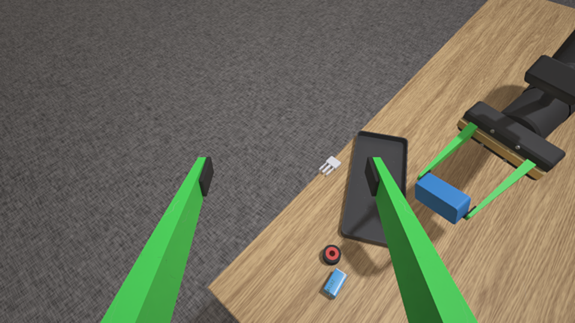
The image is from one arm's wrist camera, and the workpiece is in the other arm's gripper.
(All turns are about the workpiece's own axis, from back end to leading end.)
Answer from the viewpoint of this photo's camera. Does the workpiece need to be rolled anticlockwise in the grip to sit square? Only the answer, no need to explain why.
No

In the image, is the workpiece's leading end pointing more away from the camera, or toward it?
Toward

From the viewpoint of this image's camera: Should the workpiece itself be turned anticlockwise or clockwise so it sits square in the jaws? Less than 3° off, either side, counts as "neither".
Clockwise

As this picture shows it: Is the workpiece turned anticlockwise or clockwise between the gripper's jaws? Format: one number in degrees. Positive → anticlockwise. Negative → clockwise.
16
